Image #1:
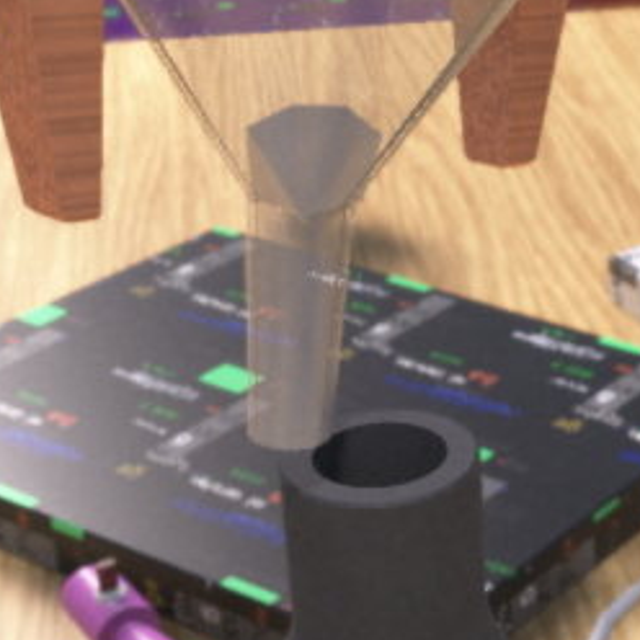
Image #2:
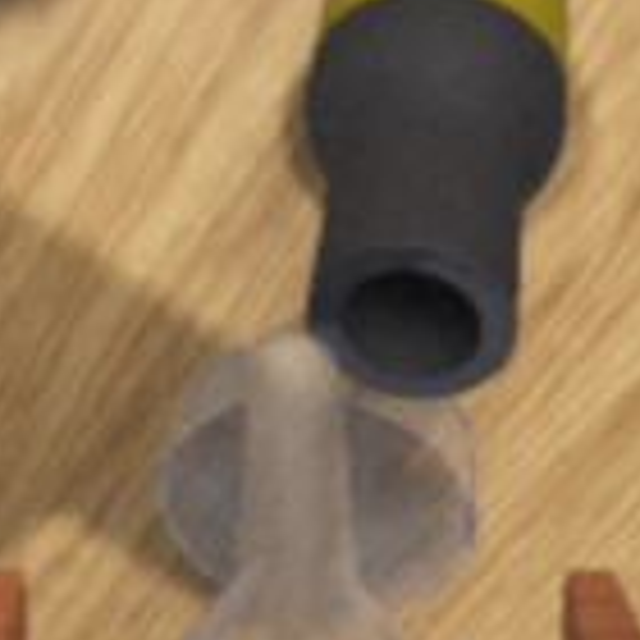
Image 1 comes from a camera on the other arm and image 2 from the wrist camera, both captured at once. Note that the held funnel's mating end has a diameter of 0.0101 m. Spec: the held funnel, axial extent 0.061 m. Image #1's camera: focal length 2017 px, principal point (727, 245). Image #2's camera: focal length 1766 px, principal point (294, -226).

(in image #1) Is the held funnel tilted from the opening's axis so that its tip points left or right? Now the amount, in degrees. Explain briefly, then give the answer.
Tip at (289, 432)
30 mm back along its center line: (304, 141)
If it were straight, that would be at (264, 148)
The difference has a component of 40.0 px right
At about 10.92 px/mm, that's 40.0 / 10.92 = 3.7 mm
Its back end leans asin(3.7 / 30) = 7° that way, so its tip points left
So: left, 7°

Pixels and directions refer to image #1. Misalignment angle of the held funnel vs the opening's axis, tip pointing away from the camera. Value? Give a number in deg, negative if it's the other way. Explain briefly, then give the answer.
If it were straight, the held funnel would be seen about 62° from end-on
It's seen about 66° from end-on
Its back end leans 66 - 62 = 4° away from the camera, so its tip points toward the camera
So: -4

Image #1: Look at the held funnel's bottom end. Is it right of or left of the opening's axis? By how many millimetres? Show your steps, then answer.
Tip at (289, 432), opening at (380, 454)
Gap along the axis ≈ 6.3 mm
Pushed straight in, it lands at (294, 488)
Its miss has a component of 88.4 px left
Scale that way ≈ 10.02 px/mm
Offset = 88.4 / 10.02 = 8.8 mm
So: left, 8.8 mm

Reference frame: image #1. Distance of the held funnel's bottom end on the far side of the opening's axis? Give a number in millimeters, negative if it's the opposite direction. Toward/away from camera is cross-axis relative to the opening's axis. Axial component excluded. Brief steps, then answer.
Image #1: tip at (289, 432), opening at (380, 454)
Image #2: tip at (294, 365), opening at (410, 324)
Let g be the gap along the axis, d the offset away from image #1's camera, and s the offset to the right in image #1
s ≈ -8.8 mm
In image #1 it looks 2.8 mm out along the axis: 0.88 g + 0.48 d + 0.01 s = 2.8
In image #2 it looks 5.1 mm out along the axis: 0.71 g - 0.63 d + 0.32 s = 5.1
Solving: g = 6.3 mm, d = -5.5 mm
So: -5.5
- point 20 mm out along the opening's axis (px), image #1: (368, 277)
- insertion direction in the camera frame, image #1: [-0.01, 0.92, 0.39]
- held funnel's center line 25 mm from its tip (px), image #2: (294, 599)
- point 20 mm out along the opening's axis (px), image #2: (391, 494)
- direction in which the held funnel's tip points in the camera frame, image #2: [0.00, -0.47, 0.89]
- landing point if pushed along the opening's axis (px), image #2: (304, 316)

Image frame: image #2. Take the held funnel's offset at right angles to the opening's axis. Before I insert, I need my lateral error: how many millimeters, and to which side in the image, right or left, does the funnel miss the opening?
10.3 mm, left

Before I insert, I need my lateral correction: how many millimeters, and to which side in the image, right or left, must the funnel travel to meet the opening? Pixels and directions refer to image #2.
10.3 mm, right
